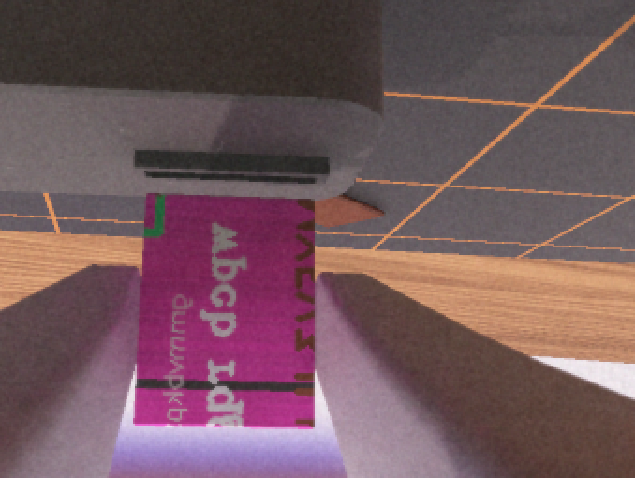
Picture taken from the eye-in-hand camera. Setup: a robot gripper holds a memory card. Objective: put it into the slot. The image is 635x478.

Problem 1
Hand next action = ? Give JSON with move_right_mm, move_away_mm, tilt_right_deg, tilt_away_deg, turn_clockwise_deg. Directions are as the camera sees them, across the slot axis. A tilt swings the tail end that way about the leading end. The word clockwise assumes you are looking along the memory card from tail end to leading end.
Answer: {"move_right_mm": 0.0, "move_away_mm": -0.4, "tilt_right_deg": 0, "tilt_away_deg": 0, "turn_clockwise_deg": 0}
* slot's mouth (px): (231, 177)
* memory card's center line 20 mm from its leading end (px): (226, 337)
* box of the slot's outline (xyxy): [144, 170, 318, 183]
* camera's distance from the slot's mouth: 12.2 cm
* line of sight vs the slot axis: 71 degrees
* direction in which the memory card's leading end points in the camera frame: [0.02, -0.96, 0.26]
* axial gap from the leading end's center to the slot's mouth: 3 mm
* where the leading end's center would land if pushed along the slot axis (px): (231, 178)
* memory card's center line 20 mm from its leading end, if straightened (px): (226, 337)
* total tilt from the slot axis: 0 degrees
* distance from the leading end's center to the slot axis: 0 mm
